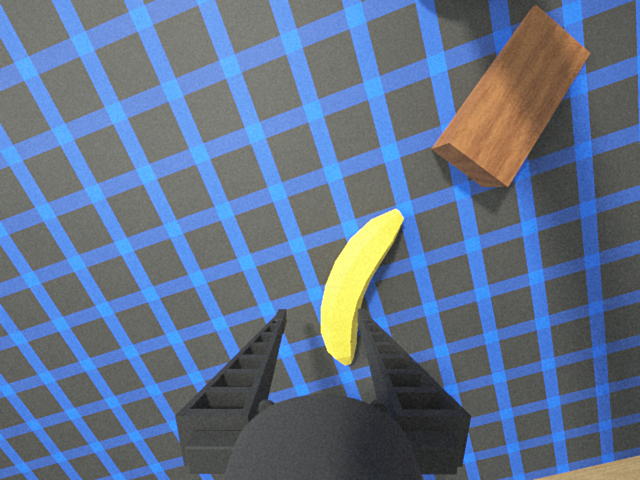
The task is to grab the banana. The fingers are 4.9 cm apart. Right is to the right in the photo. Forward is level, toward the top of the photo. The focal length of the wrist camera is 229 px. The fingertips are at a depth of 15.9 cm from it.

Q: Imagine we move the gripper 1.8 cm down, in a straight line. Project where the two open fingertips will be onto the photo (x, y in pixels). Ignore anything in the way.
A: (290, 302) and (353, 302)

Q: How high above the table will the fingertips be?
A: 1.7 cm

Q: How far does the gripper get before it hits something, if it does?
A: About 1.0 cm

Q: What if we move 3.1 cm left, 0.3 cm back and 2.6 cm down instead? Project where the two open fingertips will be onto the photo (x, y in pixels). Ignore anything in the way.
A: (252, 300) and (313, 300)

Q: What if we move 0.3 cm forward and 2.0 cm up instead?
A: (281, 328) and (362, 328)
